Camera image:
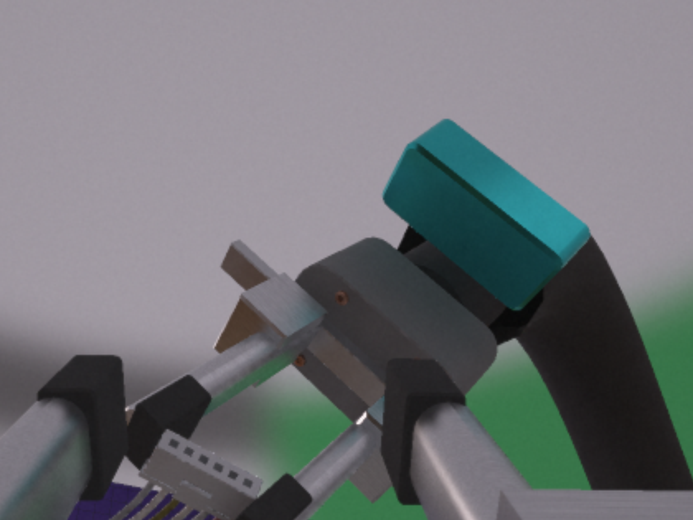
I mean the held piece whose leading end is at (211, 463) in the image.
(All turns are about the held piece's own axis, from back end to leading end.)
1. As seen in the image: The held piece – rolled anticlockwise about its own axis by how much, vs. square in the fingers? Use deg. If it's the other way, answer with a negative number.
22

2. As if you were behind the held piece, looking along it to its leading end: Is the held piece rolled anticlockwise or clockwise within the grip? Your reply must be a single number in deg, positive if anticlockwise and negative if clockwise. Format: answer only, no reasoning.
-22

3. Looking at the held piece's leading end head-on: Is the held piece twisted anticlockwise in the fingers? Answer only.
yes
